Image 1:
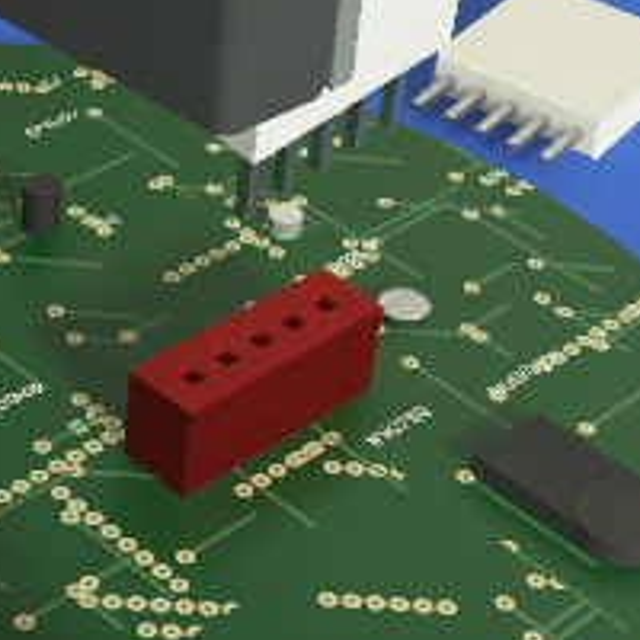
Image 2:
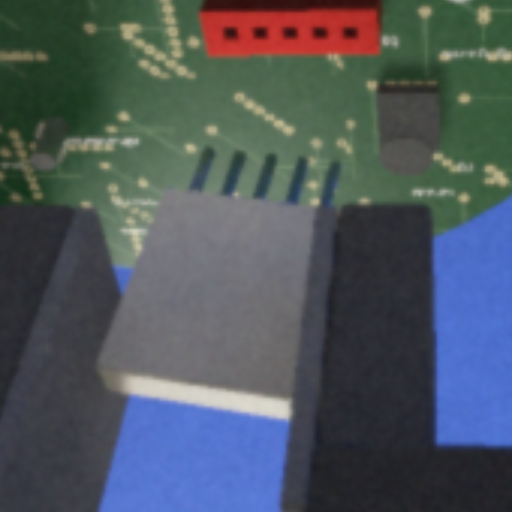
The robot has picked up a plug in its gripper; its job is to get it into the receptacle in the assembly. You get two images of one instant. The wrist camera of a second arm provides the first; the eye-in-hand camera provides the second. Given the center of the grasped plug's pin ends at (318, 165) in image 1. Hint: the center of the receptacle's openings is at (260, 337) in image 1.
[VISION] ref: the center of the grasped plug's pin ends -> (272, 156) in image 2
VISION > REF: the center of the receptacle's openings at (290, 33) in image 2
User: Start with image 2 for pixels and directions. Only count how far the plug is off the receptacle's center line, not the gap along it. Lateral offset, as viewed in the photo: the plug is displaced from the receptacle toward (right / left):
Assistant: Right

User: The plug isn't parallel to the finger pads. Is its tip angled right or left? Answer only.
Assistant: Right

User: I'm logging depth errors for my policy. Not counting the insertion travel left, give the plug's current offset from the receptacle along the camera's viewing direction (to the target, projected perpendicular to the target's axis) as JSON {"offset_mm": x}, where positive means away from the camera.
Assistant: {"offset_mm": 3.3}

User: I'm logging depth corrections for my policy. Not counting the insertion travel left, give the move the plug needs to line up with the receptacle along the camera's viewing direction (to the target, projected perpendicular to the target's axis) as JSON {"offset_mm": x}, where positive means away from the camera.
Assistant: {"offset_mm": -3.3}

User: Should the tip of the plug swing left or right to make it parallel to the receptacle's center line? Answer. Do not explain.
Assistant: Left

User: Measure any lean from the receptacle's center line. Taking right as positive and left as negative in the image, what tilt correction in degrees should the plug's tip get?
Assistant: -6°

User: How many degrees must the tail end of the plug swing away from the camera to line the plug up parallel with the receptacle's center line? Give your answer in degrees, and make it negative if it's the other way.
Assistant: -8

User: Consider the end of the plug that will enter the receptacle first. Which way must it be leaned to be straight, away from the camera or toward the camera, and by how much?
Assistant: Away from the camera, 8°

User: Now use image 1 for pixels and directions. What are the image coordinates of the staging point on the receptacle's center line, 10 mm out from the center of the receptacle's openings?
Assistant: (274, 226)

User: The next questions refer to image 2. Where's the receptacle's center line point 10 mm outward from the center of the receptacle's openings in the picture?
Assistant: (278, 90)

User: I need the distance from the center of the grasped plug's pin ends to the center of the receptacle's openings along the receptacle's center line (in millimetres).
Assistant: 16.9

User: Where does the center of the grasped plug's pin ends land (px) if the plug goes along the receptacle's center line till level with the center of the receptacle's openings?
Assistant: (291, 55)

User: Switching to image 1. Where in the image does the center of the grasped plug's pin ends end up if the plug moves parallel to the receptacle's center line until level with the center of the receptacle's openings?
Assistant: (290, 360)
